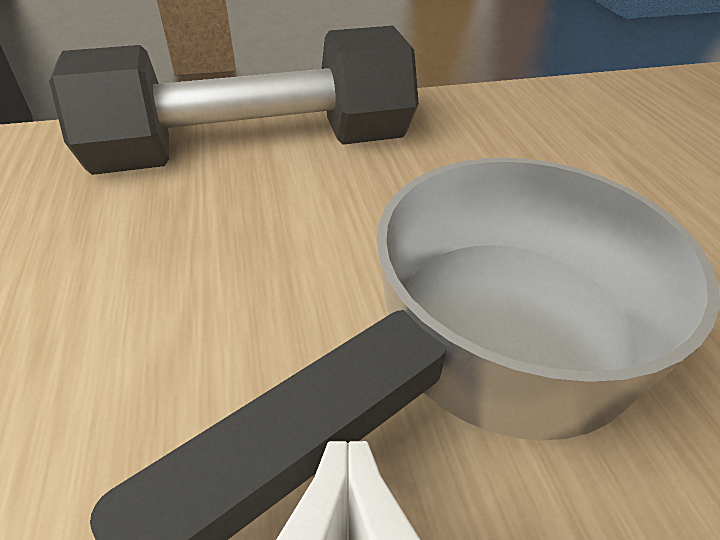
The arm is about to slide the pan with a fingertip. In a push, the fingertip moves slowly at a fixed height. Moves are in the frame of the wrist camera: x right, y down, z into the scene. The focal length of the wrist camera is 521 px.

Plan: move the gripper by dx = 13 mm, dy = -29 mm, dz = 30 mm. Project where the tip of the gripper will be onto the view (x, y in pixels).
(393, 352)

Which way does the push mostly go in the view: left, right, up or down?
up

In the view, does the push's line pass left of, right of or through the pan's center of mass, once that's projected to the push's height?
Left of it

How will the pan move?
It slides, and turns clockwise by about 15° (seen from above).
